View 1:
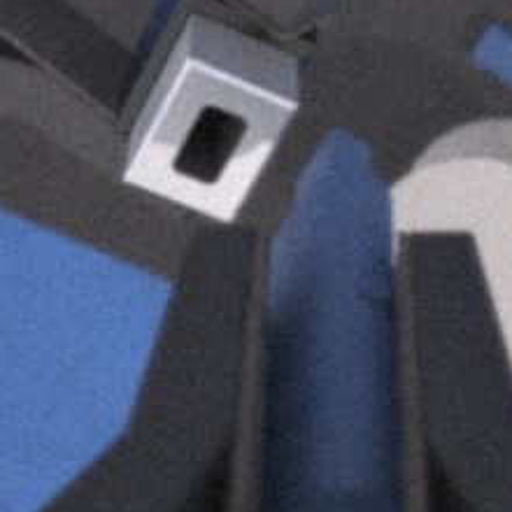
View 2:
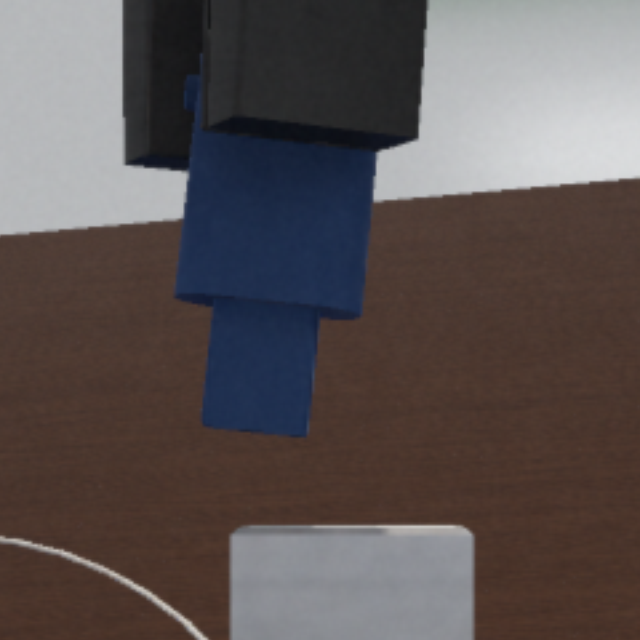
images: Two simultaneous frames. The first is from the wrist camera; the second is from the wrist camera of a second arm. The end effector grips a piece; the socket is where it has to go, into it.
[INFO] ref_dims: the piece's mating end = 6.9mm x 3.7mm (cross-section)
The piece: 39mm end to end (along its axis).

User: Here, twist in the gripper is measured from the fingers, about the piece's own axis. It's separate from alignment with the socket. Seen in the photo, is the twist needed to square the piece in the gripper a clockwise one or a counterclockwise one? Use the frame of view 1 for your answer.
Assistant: It's a counterclockwise twist.
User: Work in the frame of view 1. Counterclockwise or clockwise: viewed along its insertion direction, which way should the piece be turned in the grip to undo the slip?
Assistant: It should be turned counterclockwise in the grip.
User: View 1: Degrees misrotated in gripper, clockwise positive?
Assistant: +28°
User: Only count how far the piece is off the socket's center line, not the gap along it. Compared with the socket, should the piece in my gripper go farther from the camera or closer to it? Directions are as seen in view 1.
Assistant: It should go farther from the camera.
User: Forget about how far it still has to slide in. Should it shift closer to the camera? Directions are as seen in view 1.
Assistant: No
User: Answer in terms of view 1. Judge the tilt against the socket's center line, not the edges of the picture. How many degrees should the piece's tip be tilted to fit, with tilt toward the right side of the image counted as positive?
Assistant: -2°
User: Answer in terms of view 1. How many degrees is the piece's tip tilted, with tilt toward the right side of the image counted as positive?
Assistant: 2°
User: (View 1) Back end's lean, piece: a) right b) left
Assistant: b
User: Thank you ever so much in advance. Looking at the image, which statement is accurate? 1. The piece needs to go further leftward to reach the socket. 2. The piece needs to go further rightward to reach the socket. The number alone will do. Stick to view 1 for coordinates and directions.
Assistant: 1
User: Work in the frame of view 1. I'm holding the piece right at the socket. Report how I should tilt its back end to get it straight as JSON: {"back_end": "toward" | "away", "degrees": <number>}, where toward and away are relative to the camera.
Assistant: {"back_end": "toward", "degrees": 6}
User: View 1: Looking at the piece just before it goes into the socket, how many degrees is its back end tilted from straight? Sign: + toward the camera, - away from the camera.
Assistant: -6°
